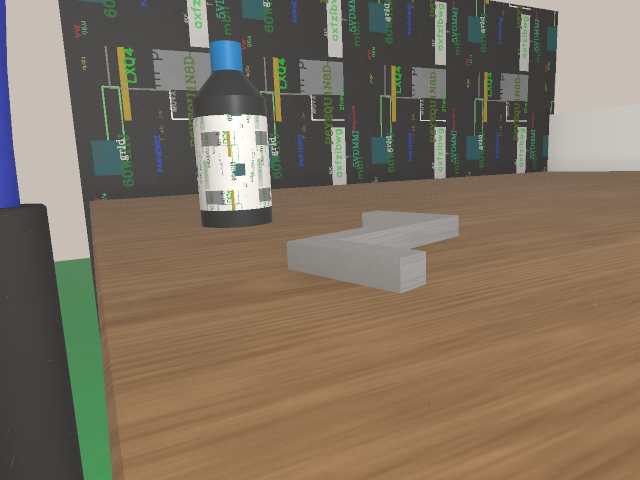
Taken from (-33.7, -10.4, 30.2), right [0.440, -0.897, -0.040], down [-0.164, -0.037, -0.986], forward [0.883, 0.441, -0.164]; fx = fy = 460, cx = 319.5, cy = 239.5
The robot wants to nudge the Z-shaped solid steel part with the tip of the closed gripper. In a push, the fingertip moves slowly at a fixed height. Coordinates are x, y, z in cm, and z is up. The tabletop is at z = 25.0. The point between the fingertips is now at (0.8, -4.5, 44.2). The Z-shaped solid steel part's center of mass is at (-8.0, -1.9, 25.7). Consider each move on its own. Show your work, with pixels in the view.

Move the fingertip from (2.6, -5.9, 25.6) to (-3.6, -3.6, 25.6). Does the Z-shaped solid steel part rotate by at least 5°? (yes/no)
Center of mass: (385, 238)
Path: (480, 218) to (431, 229)
The line of the push goes through the center of mass.
That leaves almost no lever to turn it.
Answer: no

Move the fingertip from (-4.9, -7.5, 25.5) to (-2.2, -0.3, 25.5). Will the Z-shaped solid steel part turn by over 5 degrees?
Center of mass: (385, 238)
Path: (492, 236) to (389, 226)
Looking along the push, its line passes 4.9 cm right of the center of mass.
Pushing on the right turns it counterclockwise.
Answer: Yes

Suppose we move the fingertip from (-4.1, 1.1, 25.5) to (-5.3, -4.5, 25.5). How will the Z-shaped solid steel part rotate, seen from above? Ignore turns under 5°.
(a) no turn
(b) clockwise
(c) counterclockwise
Center of mass: (385, 238)
Path: (361, 231) to (439, 237)
Looking along the push, its line passes 3.2 cm left of the center of mass.
Pushing on the left turns it clockwise.
Answer: b

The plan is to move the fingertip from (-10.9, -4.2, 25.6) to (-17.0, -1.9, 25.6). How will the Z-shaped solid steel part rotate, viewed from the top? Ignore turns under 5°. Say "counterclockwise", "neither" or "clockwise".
Center of mass: (385, 238)
Path: (409, 251) to (318, 275)
Looking along the push, its line passes 3.1 cm left of the center of mass.
Pushing on the left turns it clockwise.
Answer: clockwise

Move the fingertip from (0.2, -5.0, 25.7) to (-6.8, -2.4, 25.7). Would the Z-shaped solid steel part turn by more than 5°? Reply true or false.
Center of mass: (385, 238)
Path: (463, 221) to (399, 235)
Looking along the push, its line passes 0.1 cm left of the center of mass.
That leaves almost no lever to turn it.
Answer: false

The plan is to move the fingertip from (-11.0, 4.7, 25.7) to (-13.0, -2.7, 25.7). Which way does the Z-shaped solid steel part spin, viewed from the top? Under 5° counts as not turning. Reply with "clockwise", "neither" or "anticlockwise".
Center of mass: (385, 238)
Path: (263, 243) to (368, 256)
Looking along the push, its line passes 4.6 cm right of the center of mass.
Pushing on the right turns it counterclockwise.
Answer: anticlockwise
